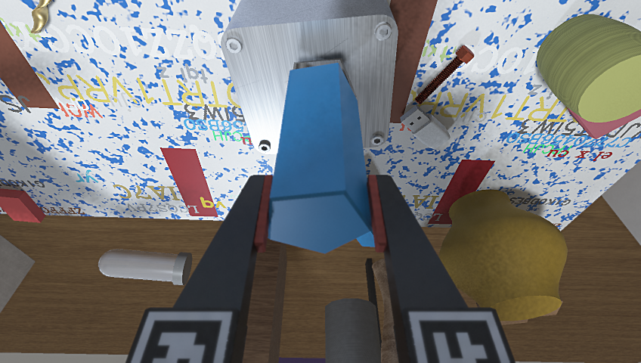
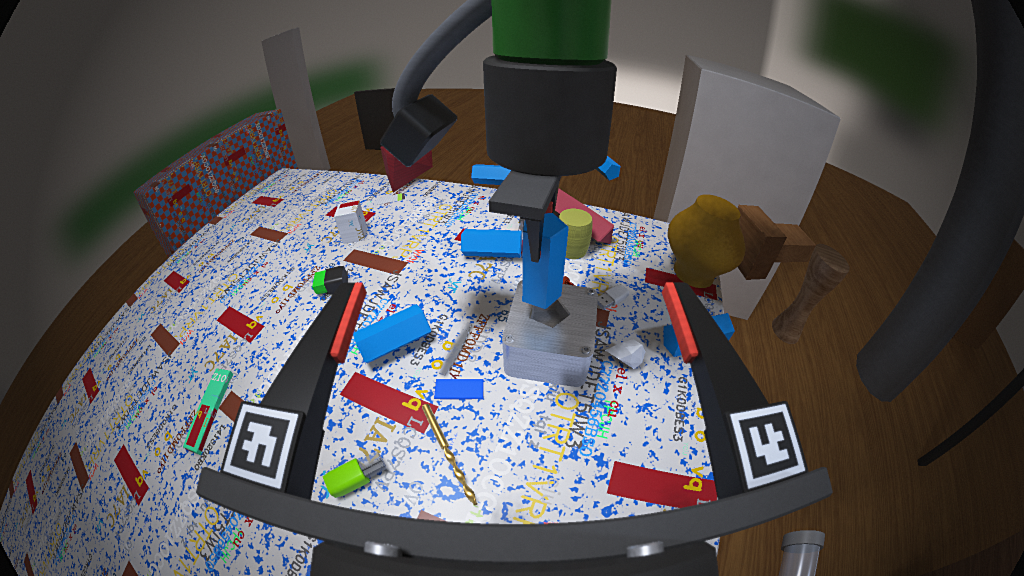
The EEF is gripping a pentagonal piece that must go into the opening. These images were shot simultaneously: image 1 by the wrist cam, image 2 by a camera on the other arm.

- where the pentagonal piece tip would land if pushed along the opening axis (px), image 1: (319, 74)
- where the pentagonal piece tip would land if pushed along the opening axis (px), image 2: (539, 309)
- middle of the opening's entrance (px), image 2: (548, 311)
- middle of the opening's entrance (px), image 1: (320, 89)
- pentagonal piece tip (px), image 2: (540, 294)
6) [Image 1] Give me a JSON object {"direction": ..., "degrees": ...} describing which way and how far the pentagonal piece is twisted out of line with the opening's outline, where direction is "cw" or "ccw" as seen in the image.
{"direction": "ccw", "degrees": 4}
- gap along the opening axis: 15 mm
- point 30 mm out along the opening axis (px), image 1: (320, 135)
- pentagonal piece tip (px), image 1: (319, 94)
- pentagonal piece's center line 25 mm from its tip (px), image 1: (318, 138)
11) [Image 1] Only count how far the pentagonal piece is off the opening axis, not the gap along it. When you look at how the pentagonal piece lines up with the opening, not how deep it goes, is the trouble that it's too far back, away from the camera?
No
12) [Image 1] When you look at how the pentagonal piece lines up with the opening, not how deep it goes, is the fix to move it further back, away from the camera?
Yes
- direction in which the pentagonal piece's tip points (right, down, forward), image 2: [0.01, 0.71, 0.70]
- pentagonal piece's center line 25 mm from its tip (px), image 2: (541, 267)
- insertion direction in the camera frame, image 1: [0.00, -0.74, 0.67]
